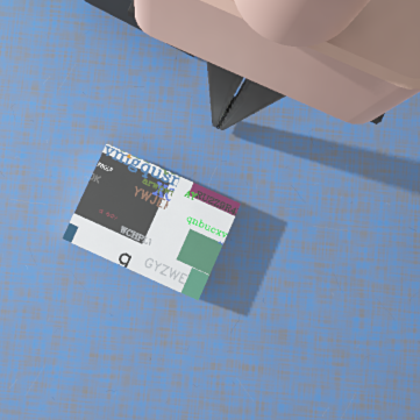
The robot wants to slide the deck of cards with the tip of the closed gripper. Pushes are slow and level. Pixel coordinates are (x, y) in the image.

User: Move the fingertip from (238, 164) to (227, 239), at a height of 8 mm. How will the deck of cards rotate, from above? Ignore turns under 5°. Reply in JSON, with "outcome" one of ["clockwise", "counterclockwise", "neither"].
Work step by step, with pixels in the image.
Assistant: In the image, it goes mostly down.
The center of mass is at (151, 222).
The push's line passes right of the center of mass.
Pushing down, right of the center of mass, turns it clockwise.
Answer: {"outcome": "clockwise"}
